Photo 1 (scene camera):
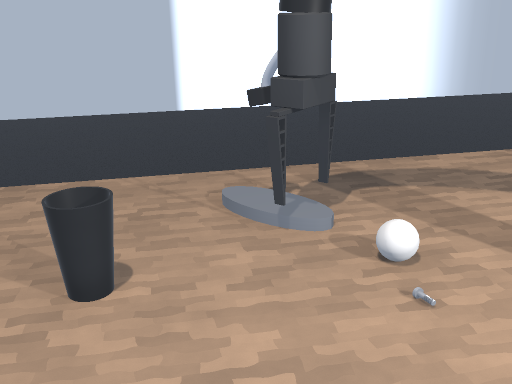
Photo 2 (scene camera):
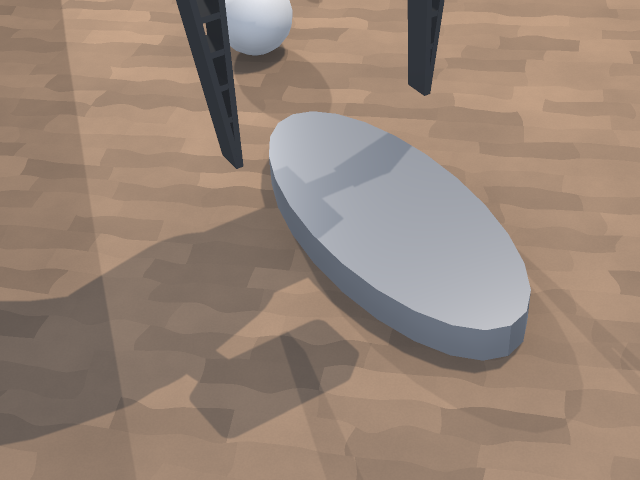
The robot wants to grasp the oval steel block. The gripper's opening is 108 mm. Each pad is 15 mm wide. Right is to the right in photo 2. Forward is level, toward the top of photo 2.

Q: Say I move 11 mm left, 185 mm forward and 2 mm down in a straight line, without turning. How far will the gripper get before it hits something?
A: About 161 mm
